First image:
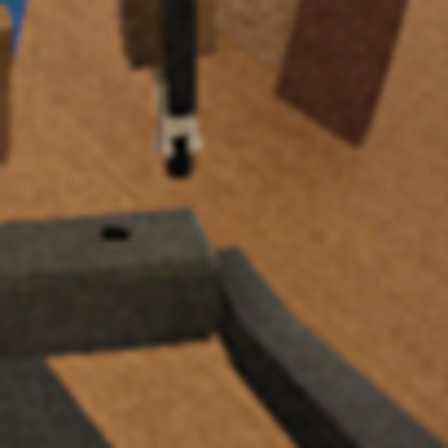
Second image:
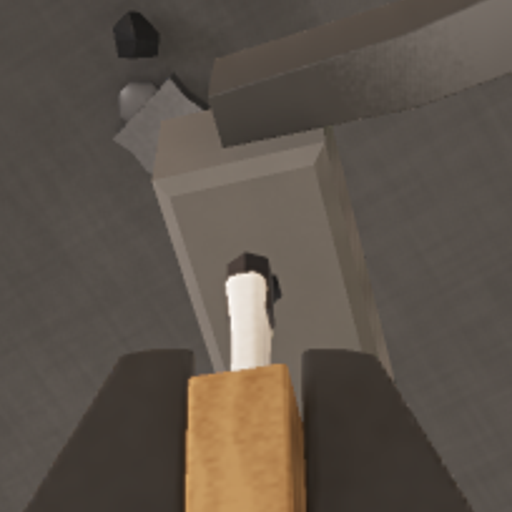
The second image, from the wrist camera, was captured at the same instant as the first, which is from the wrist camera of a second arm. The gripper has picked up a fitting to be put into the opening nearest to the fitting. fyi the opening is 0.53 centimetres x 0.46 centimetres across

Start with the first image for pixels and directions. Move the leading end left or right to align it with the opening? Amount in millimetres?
left, 9.4 mm
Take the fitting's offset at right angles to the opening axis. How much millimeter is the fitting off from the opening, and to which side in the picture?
9.4 mm to the right
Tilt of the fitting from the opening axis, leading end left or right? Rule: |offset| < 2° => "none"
right
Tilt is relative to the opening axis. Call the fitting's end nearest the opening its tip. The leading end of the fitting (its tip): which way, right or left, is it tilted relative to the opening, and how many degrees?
Right, 9°
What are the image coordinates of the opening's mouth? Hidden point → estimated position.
[115, 234]
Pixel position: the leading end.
[181, 173]
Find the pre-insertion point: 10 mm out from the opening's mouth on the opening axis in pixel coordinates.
[119, 180]
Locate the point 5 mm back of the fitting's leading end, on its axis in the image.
[178, 145]
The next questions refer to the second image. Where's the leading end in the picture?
[249, 269]
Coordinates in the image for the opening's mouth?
[258, 290]
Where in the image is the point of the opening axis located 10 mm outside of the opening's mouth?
[256, 341]
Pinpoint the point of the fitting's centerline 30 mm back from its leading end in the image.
[253, 498]
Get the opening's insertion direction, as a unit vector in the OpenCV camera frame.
[0.02, -0.57, 0.82]
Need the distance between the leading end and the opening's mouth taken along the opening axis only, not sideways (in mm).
11.3 mm
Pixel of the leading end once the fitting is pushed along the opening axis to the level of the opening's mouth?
[251, 213]
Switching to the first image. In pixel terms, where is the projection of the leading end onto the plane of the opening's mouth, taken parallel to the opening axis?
[175, 233]
